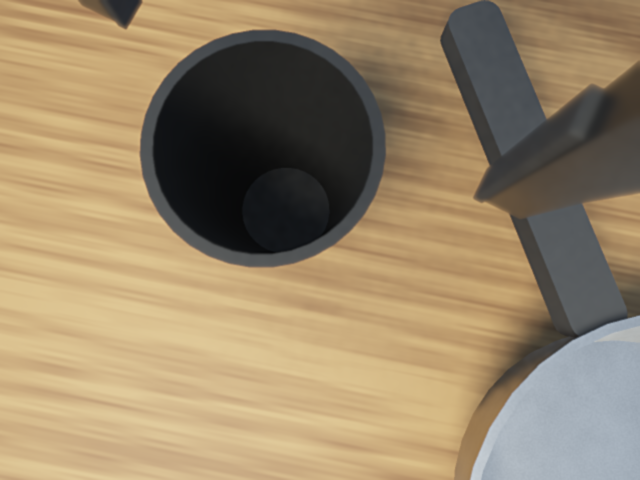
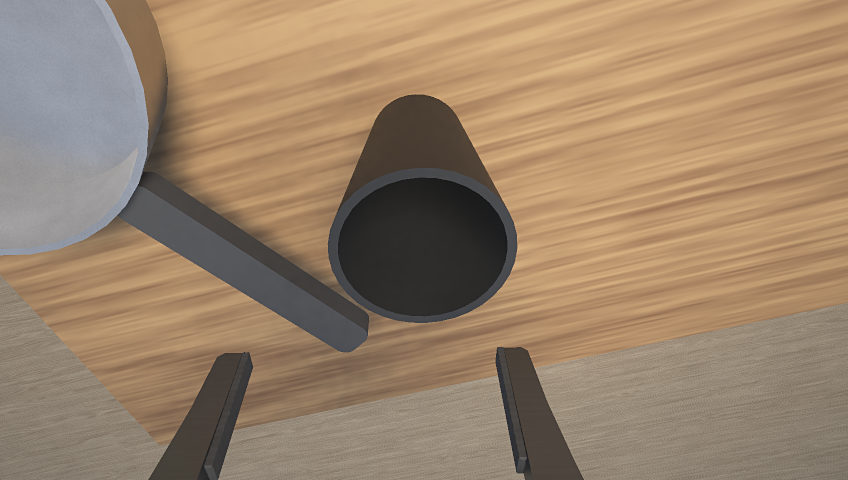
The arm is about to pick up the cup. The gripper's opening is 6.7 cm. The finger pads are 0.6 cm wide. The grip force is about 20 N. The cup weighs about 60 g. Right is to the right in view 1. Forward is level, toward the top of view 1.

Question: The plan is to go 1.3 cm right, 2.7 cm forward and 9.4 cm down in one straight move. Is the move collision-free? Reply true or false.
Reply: false
